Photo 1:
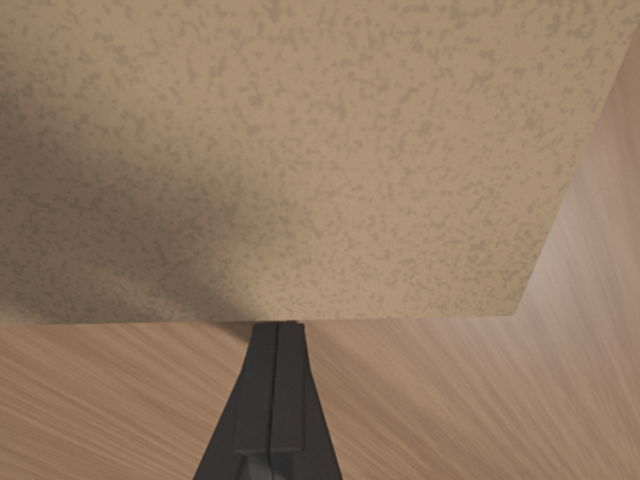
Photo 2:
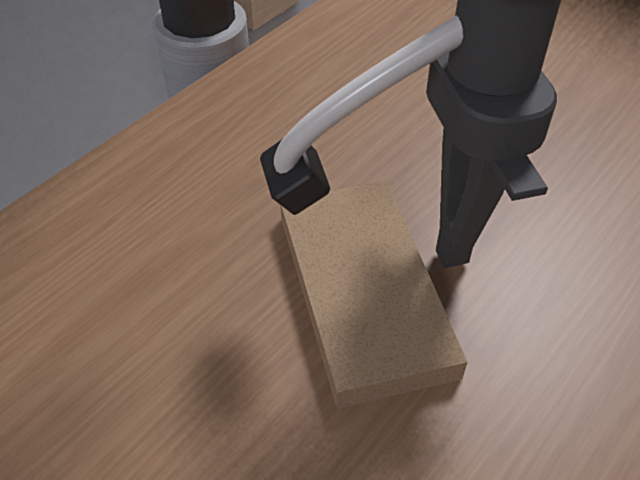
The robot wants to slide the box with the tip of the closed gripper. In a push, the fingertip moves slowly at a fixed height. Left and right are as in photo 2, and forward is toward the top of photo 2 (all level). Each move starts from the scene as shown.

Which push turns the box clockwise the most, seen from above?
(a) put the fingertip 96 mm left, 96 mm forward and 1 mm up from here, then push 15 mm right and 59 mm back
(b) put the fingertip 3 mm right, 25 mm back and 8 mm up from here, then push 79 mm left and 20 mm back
(b)

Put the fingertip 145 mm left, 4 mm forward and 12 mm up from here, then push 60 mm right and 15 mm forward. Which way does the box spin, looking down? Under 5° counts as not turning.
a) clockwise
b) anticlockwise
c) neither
a

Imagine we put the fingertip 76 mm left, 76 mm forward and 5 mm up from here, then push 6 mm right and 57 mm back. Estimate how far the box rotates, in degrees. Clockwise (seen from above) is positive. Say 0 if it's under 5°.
0

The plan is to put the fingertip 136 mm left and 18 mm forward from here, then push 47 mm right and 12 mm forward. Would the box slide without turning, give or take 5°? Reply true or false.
false

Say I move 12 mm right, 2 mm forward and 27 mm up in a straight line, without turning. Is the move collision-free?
Yes.

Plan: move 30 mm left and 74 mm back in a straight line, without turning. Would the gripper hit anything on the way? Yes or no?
Yes

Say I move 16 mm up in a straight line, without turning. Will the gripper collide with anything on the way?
No.

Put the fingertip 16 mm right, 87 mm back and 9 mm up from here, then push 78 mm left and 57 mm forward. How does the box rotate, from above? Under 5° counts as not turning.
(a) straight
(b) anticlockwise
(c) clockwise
c

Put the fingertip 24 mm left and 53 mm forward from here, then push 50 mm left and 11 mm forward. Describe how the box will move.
It slides, and turns counterclockwise by about 20° (seen from above).

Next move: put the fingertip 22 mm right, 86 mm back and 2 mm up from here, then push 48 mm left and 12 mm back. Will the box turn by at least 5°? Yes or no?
Yes
